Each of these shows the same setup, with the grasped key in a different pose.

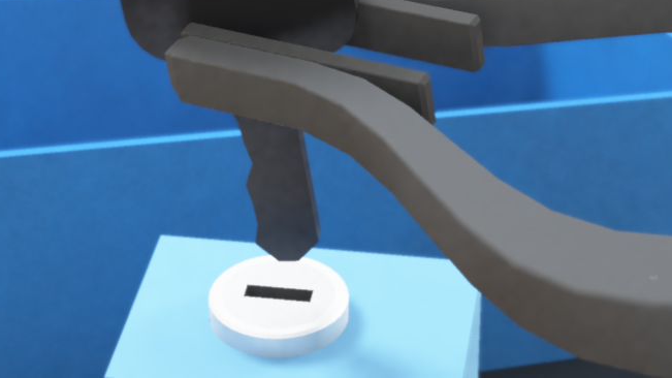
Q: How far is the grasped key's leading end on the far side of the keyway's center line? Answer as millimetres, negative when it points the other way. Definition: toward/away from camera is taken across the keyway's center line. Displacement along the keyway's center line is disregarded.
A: -0.9
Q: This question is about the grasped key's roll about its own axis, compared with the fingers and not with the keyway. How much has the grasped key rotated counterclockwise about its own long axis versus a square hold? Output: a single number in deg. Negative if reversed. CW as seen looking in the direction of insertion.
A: 23.1
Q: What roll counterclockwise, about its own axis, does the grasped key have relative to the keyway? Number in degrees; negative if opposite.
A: 1.4
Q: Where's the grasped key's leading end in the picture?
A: x=290, y=255
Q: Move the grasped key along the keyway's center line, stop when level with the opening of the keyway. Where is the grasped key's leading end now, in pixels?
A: x=291, y=297
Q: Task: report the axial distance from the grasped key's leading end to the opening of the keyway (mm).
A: 6.5 mm

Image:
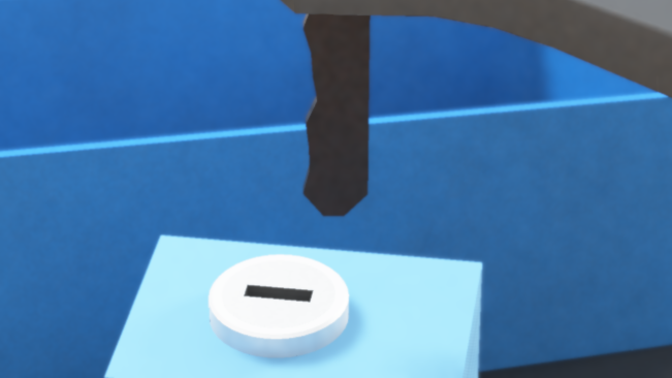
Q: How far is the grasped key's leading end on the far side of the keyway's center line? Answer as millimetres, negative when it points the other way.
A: -1.1
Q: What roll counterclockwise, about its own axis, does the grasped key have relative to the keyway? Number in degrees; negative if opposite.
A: 8.7
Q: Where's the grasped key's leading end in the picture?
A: x=333, y=212
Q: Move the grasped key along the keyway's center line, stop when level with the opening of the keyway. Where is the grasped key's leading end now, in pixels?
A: x=334, y=298
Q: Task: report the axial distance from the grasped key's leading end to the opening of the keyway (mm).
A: 13.0 mm

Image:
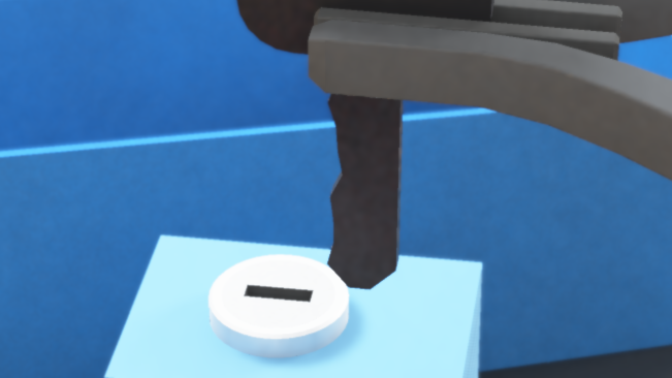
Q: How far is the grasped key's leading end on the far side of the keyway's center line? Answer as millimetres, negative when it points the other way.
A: -20.6
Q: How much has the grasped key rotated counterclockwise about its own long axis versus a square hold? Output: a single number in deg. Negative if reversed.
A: 0.0
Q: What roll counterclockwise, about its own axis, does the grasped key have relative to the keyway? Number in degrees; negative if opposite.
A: -0.3
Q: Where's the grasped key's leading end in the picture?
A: x=360, y=282
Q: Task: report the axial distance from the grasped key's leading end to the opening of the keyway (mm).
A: 16.4 mm

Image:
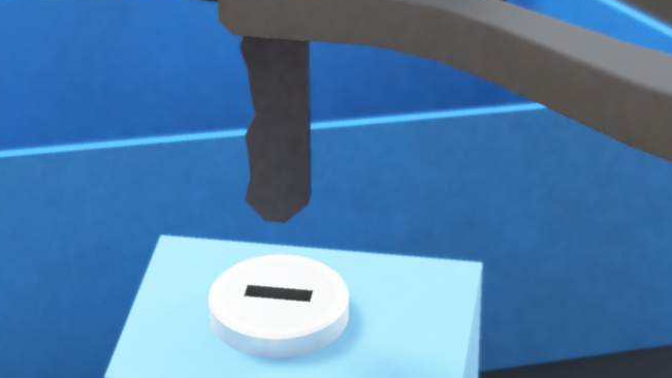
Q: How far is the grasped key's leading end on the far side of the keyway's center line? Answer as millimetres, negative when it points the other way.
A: 0.0
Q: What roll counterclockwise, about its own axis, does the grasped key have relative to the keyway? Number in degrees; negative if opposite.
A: 0.0
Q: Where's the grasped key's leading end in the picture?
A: x=276, y=216
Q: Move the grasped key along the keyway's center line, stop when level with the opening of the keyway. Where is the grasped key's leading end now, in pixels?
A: x=278, y=293
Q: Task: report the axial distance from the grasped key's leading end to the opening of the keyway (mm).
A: 11.7 mm

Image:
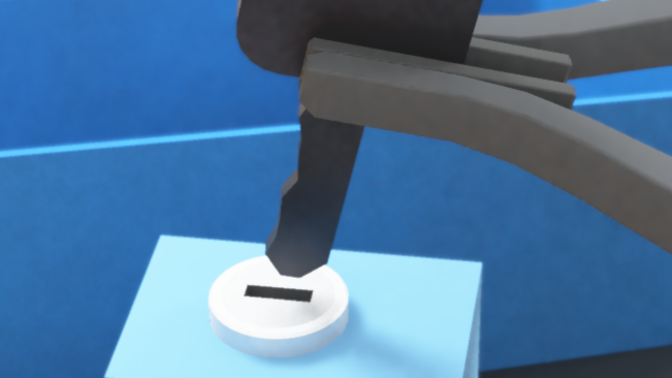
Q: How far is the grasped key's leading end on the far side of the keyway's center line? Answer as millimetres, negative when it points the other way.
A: 0.6
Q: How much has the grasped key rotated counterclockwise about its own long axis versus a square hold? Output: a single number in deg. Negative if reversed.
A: 1.5
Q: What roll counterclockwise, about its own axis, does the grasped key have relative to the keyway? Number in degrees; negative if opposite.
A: 10.2
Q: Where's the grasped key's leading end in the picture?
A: x=290, y=270
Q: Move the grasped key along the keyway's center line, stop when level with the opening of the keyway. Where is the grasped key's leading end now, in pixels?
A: x=290, y=290
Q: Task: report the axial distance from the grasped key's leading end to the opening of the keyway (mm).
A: 3.1 mm

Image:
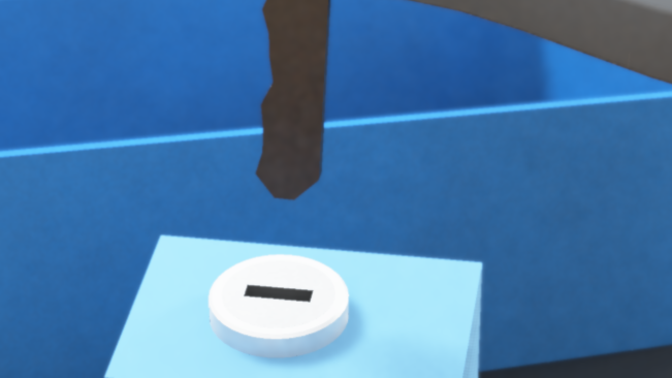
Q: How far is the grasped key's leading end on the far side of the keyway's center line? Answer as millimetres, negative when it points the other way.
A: 2.6
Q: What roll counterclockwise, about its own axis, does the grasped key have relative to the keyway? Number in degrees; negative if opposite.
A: 0.2
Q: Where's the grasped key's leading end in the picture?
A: x=285, y=195
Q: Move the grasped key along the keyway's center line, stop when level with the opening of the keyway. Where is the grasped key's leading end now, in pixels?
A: x=287, y=281
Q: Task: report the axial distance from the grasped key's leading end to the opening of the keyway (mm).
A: 13.1 mm

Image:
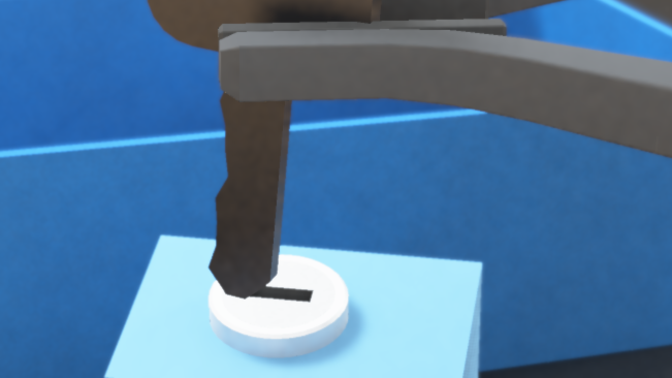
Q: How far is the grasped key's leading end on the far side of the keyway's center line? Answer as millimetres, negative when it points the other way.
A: -12.3
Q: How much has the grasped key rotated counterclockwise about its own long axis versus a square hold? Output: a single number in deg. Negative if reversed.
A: -24.9
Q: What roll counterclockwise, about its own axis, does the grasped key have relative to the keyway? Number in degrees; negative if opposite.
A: -11.3
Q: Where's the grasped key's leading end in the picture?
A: x=239, y=292
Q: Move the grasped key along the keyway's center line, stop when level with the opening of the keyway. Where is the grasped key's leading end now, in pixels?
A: x=241, y=355
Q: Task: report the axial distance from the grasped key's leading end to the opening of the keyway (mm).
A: 9.3 mm

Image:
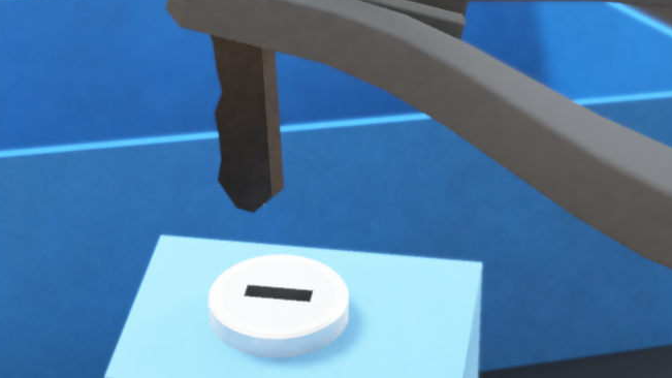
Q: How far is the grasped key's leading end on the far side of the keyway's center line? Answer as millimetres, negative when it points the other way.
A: -7.6
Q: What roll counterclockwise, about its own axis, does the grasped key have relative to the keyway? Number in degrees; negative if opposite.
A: -25.0
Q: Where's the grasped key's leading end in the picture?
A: x=250, y=205
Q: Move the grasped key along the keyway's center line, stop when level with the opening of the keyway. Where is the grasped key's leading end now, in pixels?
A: x=254, y=330
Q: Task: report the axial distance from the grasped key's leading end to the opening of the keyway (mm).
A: 18.5 mm
